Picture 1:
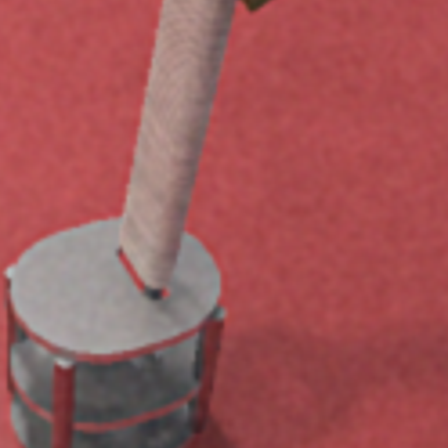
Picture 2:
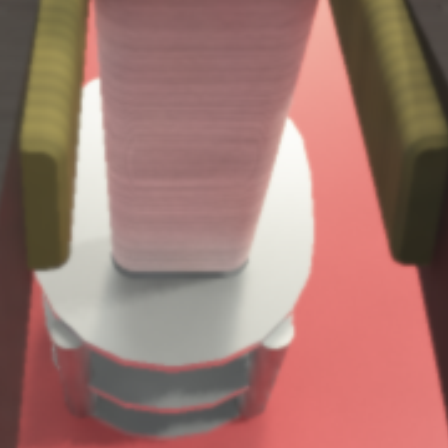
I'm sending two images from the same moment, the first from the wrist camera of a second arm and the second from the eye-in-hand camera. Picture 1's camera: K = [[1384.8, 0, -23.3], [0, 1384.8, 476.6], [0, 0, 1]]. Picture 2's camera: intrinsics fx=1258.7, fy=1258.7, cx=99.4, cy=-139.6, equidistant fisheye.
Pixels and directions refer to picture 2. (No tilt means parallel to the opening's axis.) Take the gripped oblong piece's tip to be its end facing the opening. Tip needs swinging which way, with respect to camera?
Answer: Toward the camera.
